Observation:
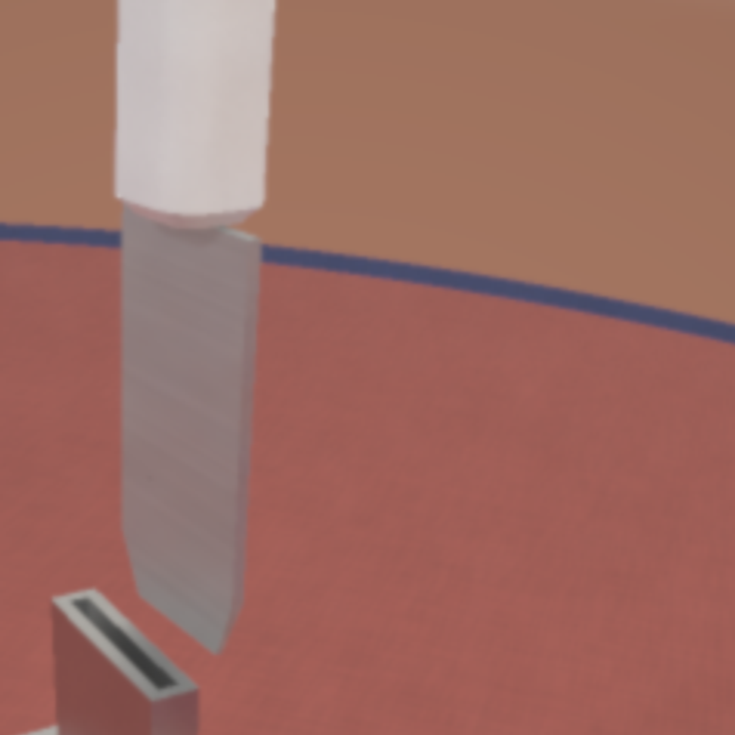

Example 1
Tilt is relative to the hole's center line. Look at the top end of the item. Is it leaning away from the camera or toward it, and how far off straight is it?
Toward the camera, 3 degrees
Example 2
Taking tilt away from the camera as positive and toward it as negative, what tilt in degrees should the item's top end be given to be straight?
+3°
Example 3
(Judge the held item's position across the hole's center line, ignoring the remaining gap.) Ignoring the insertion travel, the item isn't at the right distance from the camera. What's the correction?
Bring it closer to the camera.
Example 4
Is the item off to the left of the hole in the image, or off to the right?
It's off to the right.
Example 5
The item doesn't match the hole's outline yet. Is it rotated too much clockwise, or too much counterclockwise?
It's rotated too much counterclockwise.
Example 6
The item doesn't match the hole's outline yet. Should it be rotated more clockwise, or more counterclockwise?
It should be rotated more clockwise.
